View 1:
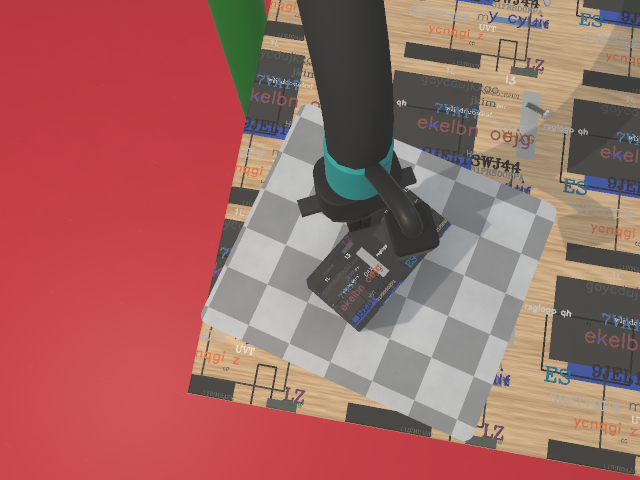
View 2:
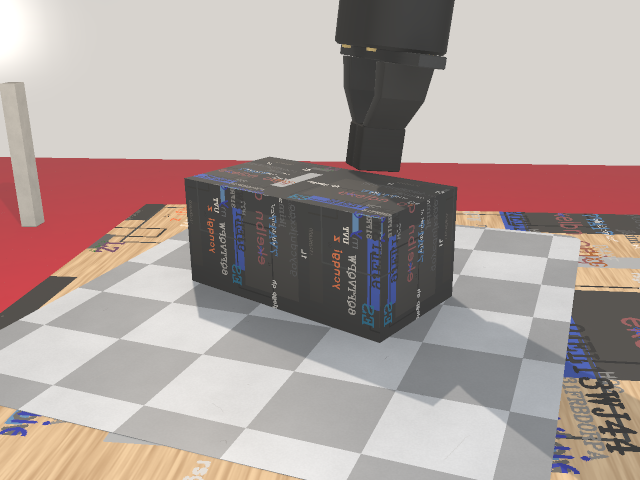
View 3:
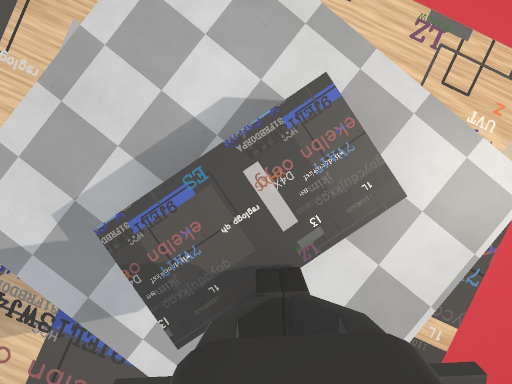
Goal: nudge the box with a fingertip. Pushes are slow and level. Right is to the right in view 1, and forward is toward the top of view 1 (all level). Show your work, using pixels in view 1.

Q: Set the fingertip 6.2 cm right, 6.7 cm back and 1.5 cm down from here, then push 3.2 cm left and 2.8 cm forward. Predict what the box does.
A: Center of mass: (376, 257)
Path: (422, 290) to (386, 261)
The line of the push goes through the center of mass.
That leaves almost no lever to turn it.
Answer: It slides along with almost no turn.
